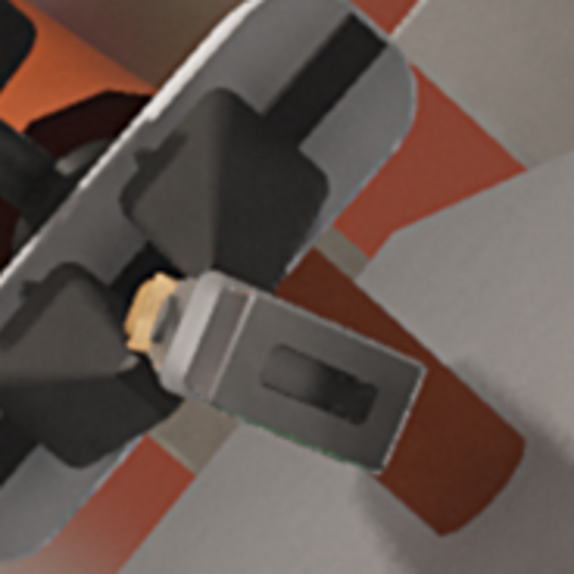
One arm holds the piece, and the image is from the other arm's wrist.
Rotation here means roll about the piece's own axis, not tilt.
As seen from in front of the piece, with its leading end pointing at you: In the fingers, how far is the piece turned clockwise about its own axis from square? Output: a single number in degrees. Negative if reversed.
-18

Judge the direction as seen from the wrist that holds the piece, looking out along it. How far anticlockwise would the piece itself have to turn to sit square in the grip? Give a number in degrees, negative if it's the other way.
18

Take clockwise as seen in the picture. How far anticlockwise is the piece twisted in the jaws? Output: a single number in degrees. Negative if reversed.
18
